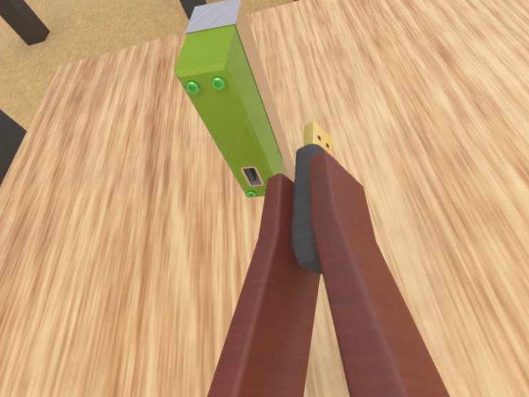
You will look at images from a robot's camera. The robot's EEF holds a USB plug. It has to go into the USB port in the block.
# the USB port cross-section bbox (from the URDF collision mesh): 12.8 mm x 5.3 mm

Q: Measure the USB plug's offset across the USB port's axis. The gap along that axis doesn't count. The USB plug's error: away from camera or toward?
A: Toward the camera.
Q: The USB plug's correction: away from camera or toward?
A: Away from the camera.
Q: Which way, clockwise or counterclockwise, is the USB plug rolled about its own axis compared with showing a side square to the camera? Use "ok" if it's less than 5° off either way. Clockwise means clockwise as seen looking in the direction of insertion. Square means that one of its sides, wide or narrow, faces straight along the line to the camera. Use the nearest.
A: Counterclockwise
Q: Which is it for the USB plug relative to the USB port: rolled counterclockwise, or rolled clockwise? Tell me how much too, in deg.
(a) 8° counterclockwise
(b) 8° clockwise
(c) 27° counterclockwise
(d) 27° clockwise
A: c
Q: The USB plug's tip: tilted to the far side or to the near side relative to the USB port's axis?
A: Near side
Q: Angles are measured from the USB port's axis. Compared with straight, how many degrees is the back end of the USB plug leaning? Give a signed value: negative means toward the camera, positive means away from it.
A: +3°
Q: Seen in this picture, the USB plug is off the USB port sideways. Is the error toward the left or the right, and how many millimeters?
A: Toward the right, 26 mm
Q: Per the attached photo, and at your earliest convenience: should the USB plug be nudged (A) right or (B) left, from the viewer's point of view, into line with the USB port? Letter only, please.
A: B
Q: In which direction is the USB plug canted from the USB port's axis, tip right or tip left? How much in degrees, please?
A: Right, 1°
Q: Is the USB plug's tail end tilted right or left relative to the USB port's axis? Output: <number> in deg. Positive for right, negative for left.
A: -1
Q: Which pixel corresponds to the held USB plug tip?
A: [318, 132]
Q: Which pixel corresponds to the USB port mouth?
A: [252, 176]
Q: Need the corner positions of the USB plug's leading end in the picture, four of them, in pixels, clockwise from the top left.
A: [303, 125], [313, 120], [332, 138], [322, 142]
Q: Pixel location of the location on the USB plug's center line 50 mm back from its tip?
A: [317, 263]
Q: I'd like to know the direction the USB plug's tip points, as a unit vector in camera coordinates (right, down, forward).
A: [0.04, -0.85, 0.52]
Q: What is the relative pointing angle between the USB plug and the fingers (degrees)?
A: 4°
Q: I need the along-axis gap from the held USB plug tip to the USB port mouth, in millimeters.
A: 2 mm
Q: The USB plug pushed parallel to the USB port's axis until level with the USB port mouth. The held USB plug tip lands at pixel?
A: [318, 128]
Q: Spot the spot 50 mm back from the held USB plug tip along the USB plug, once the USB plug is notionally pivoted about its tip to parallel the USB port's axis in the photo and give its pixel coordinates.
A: [322, 259]
